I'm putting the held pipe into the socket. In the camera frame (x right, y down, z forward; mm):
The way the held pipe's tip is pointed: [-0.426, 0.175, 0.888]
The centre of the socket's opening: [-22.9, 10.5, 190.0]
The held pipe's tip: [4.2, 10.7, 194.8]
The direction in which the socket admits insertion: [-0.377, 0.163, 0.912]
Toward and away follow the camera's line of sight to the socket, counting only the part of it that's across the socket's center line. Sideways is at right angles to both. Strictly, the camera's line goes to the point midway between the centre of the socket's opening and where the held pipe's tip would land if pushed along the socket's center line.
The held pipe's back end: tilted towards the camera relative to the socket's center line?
No

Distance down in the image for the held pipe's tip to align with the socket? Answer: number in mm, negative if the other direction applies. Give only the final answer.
-8.7

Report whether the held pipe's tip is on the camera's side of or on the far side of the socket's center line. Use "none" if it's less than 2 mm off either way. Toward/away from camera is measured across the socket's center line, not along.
Far side
